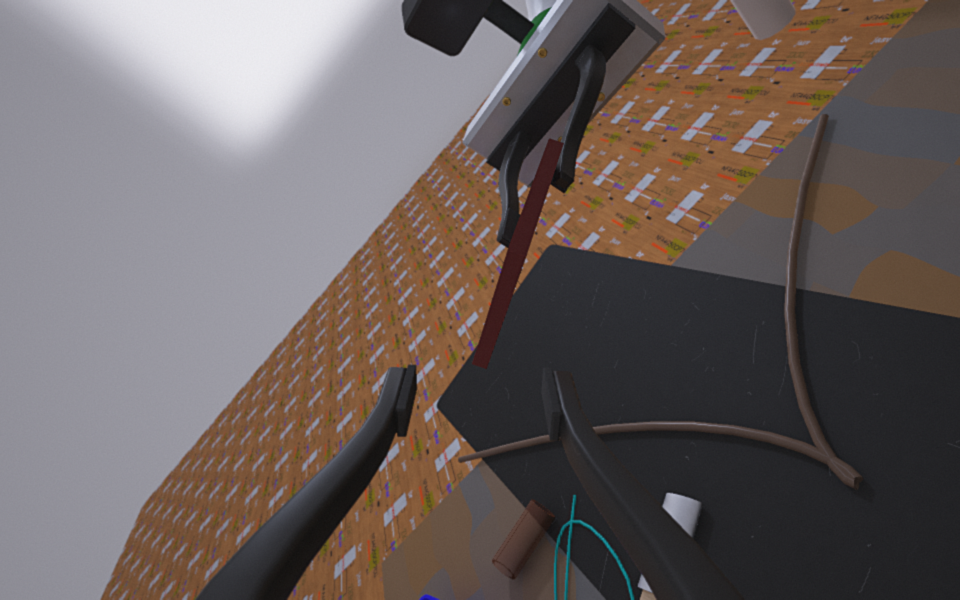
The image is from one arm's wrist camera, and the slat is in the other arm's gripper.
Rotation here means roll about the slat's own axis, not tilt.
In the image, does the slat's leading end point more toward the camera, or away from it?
Toward

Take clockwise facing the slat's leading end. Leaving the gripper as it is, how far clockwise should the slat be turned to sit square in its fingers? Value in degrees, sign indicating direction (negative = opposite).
21
